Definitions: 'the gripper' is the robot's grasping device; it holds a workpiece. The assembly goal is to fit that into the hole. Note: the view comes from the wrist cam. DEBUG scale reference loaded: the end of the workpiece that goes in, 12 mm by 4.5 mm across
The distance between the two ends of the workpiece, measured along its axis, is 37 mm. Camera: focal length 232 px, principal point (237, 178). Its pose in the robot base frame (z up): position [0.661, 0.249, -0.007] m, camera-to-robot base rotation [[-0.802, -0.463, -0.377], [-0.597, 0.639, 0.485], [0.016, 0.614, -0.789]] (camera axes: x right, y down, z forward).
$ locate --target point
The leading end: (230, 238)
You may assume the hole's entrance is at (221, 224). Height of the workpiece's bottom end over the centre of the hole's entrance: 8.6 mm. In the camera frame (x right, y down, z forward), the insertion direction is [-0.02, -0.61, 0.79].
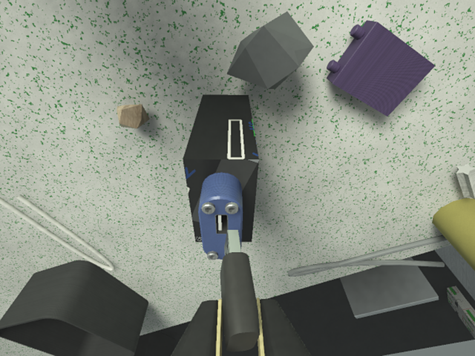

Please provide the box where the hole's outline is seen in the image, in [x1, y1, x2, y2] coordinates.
[215, 215, 227, 233]
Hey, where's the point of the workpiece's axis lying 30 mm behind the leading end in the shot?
(239, 316)
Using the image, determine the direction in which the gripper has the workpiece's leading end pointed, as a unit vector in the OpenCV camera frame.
[-0.11, -0.61, 0.78]
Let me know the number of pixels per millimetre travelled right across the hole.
2.2
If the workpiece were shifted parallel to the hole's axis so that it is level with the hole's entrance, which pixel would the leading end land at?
(231, 223)
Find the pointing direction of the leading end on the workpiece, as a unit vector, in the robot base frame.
[0.08, 0.05, -1.00]
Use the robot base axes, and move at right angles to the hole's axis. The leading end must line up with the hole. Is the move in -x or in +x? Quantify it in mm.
+x, 3 mm
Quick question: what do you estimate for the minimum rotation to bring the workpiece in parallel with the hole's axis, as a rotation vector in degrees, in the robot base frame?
[-3, 5, 0]
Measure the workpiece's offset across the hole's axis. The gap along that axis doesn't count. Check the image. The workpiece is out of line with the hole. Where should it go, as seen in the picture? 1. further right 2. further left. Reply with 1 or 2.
2
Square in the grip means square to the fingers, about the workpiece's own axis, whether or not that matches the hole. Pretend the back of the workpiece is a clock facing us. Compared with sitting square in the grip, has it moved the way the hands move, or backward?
It has moved the way the hands move, 9°.
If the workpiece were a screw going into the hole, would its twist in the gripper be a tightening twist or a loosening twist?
It would be a tightening twist of 9 degrees.
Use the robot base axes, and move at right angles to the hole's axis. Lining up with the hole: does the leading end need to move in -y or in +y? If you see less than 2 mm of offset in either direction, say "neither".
+y
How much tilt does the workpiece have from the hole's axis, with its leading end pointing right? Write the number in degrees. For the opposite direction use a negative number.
-6
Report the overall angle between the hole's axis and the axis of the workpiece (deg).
6 degrees
